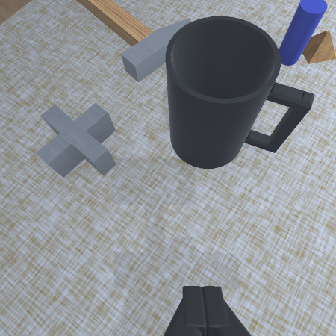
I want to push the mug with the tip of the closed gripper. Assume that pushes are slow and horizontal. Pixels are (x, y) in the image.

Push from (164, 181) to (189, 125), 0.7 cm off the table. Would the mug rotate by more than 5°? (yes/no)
yes
